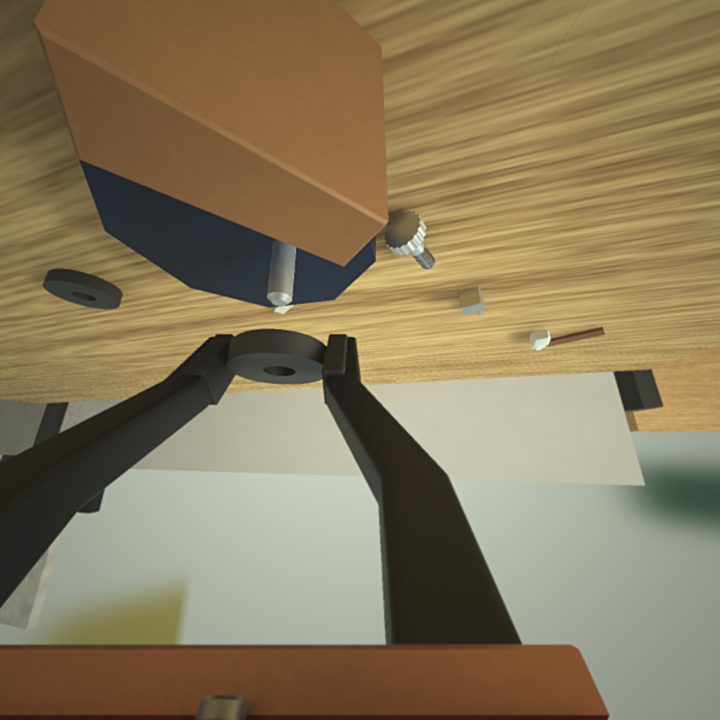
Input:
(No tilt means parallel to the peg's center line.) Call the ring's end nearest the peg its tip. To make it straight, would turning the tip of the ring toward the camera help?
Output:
Yes
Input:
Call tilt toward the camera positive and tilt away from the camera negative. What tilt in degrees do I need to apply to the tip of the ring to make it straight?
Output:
+4°
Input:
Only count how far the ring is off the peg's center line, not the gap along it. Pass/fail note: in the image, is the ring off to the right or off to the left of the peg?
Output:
Off to the right
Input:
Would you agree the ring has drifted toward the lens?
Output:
No
